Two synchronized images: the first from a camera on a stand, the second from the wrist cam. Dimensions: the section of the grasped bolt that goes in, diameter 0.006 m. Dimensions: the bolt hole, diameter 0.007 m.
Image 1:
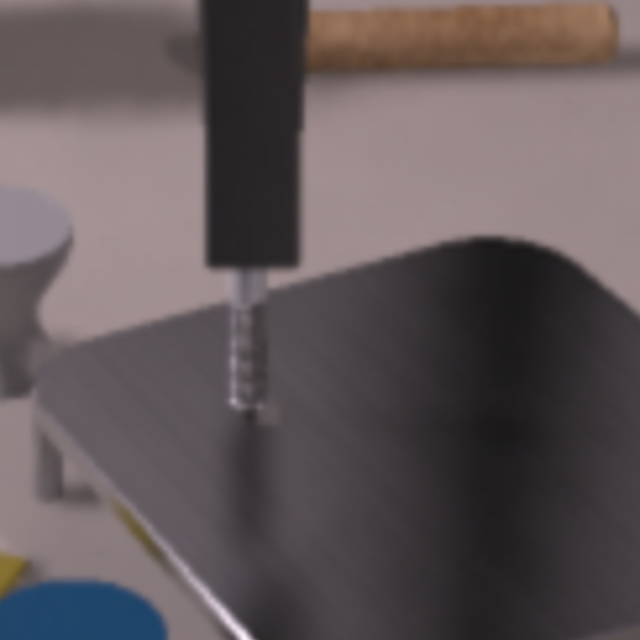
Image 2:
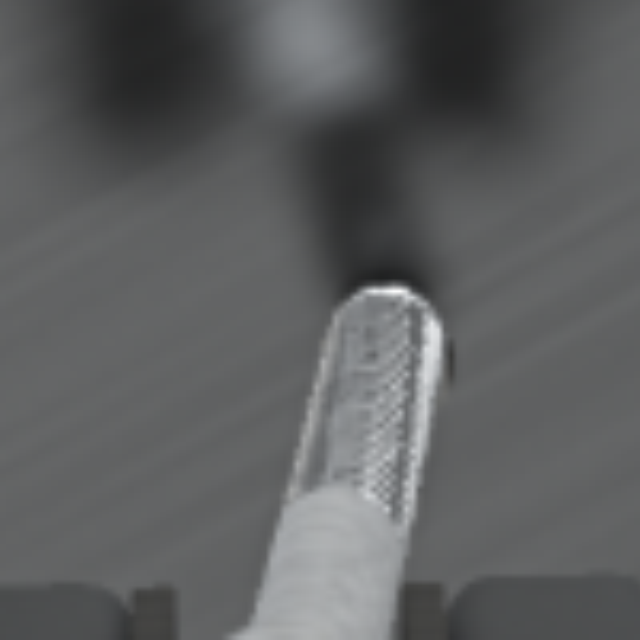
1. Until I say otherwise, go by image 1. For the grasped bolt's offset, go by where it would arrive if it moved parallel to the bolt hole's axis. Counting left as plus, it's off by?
2.6 mm
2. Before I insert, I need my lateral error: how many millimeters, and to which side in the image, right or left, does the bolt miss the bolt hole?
2.6 mm, left
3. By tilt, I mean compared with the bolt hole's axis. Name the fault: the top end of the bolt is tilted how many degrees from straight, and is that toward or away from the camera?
7 degrees toward the camera
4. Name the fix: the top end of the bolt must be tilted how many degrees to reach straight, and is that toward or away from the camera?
7 degrees away from the camera
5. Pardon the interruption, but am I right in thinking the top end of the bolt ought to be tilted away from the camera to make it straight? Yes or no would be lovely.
Yes
